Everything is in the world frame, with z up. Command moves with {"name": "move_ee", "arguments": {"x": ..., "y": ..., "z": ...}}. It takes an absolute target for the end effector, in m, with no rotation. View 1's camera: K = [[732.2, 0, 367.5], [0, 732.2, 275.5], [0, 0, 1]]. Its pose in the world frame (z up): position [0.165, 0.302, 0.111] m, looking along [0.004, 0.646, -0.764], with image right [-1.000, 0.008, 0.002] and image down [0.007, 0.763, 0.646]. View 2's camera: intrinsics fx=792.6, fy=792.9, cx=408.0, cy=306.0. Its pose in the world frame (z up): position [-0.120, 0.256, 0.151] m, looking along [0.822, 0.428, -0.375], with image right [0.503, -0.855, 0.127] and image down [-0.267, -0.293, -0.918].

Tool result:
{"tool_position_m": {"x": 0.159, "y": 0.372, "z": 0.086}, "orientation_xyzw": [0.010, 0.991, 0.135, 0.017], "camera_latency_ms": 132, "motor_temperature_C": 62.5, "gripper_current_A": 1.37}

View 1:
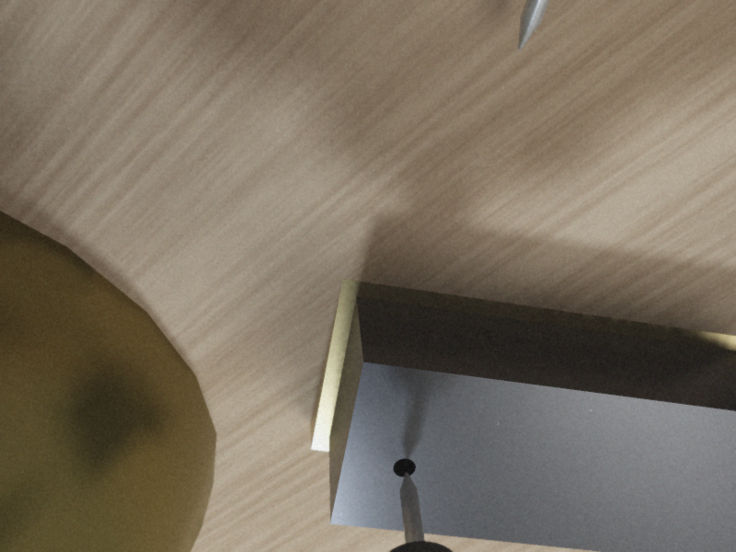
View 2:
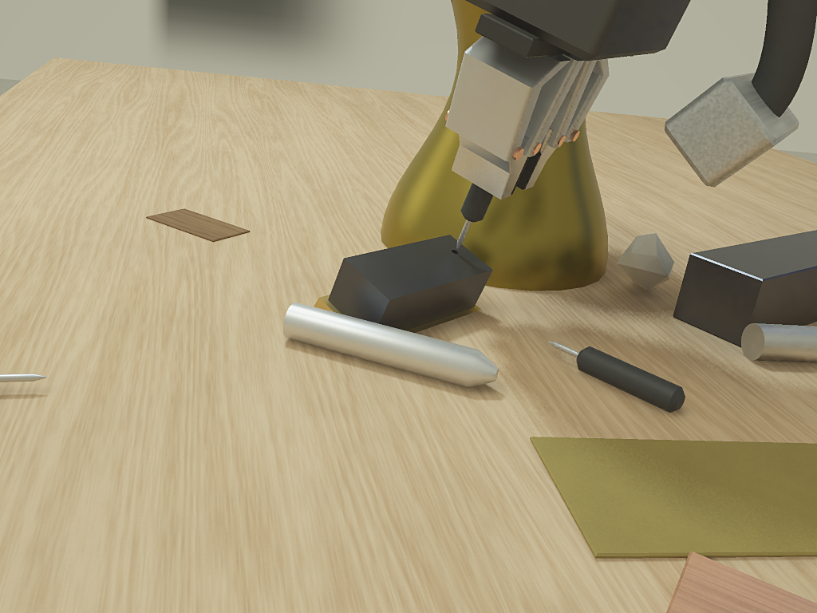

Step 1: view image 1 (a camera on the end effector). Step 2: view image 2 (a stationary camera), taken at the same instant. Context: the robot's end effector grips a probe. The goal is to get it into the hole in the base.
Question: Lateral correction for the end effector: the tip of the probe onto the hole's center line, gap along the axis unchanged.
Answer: {"name": "move_ee", "arguments": {"x": 0.159, "y": 0.372, "z": 0.086}}

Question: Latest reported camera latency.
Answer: 132 ms
